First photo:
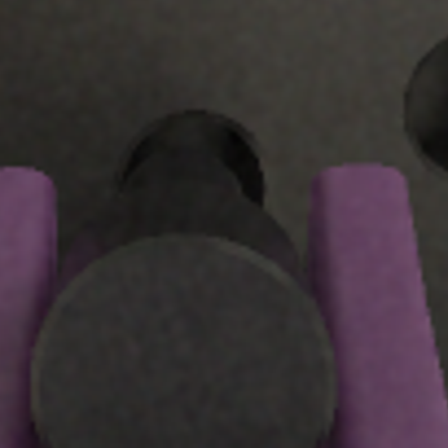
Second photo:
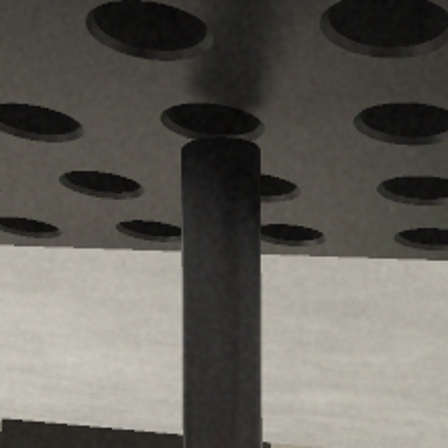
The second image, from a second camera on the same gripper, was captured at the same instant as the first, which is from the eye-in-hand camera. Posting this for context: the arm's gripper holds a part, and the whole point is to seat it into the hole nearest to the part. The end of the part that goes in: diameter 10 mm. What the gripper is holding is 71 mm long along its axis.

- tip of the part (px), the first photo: (182, 209)
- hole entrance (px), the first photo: (194, 191)
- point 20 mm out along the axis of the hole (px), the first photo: (224, 229)
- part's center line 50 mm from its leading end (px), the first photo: (182, 315)
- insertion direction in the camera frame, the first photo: [-0.12, -0.13, 0.98]
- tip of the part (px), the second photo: (220, 150)
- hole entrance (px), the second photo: (212, 124)
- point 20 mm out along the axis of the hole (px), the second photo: (197, 279)
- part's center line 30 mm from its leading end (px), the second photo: (222, 386)
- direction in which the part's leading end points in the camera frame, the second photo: [-0.01, -1.00, 0.01]
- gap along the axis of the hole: 3.6 mm
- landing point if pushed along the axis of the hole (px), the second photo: (223, 122)
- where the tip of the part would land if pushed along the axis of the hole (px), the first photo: (177, 203)
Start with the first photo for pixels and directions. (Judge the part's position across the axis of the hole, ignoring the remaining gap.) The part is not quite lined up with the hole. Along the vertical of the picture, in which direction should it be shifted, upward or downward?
Upward
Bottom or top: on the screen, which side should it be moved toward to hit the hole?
top
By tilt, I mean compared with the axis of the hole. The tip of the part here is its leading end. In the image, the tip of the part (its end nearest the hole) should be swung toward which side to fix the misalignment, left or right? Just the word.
left
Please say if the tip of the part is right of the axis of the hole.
no
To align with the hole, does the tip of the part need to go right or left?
right
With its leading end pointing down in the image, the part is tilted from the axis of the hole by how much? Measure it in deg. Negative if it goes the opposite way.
1
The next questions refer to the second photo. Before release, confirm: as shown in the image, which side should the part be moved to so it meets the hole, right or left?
Left
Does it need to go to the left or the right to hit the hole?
left
